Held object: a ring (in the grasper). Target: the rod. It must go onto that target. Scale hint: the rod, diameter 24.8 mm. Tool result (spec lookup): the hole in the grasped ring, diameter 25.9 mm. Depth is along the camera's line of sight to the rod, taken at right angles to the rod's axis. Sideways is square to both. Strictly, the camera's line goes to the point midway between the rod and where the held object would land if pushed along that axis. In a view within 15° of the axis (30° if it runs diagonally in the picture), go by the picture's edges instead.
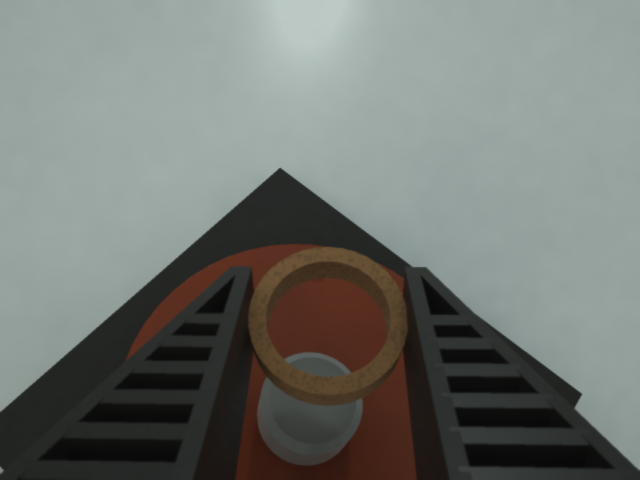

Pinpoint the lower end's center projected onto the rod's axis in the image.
(325, 373)
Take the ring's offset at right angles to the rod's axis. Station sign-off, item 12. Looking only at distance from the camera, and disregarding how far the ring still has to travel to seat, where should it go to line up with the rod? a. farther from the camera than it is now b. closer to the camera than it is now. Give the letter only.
b
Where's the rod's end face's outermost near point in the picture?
(295, 439)
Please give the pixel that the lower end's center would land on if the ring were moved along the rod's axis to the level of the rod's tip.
(315, 360)
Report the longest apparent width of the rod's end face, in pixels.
88
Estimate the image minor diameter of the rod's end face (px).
85
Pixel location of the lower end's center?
(327, 330)
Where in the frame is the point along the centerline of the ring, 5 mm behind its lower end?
(327, 321)
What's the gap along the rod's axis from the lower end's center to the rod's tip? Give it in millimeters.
19.1 mm
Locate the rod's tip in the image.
(313, 399)
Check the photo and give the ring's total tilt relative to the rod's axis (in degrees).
8
